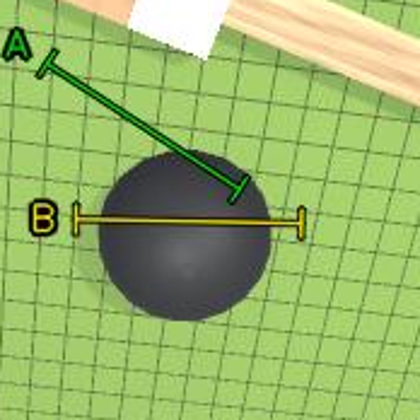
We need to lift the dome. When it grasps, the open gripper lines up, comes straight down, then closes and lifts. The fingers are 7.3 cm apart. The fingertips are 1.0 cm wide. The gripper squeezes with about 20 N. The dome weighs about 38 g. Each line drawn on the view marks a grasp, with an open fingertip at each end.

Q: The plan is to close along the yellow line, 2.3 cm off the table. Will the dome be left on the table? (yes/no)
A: yes
